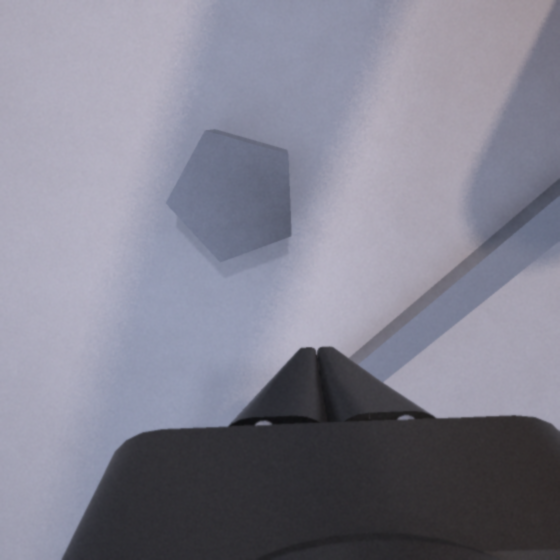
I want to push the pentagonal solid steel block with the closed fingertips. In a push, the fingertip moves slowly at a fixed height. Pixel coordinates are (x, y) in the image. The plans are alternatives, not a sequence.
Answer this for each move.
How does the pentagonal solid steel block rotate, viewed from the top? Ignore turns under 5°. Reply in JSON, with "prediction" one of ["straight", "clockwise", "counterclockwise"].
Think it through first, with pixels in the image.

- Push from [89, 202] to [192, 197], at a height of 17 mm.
Center of mass: [237, 194]
The line of the push goes through the center of mass.
That leaves almost no lever to turn it.
Answer: {"prediction": "straight"}

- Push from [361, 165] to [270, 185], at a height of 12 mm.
Center of mass: [237, 194]
The line of the push goes through the center of mass.
That leaves almost no lever to turn it.
Answer: {"prediction": "straight"}

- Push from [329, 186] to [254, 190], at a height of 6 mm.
Center of mass: [237, 194]
The line of the push goes through the center of mass.
That leaves almost no lever to turn it.
Answer: {"prediction": "straight"}
